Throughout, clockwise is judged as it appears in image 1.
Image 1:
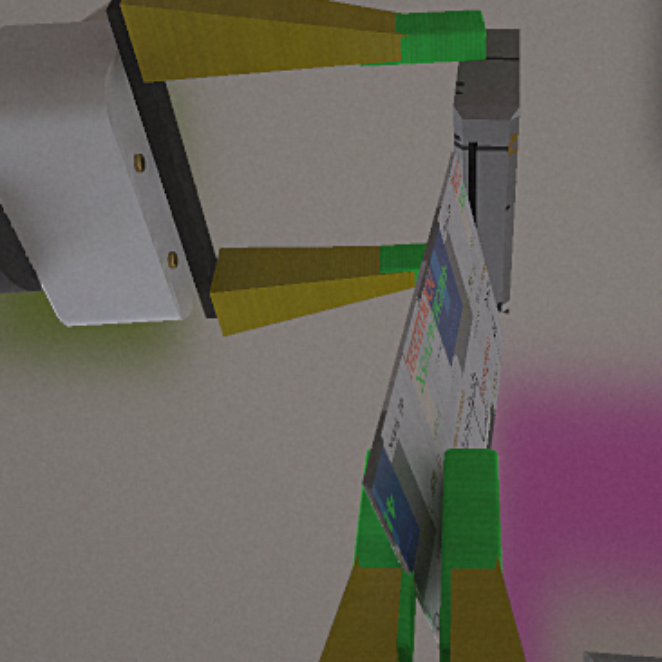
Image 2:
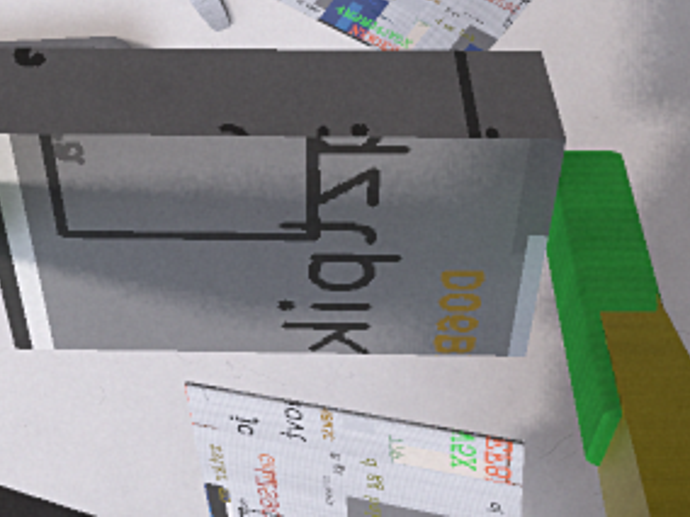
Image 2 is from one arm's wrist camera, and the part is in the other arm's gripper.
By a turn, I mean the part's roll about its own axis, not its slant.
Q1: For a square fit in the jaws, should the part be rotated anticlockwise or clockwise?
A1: Clockwise
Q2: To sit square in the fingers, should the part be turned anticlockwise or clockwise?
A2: Clockwise
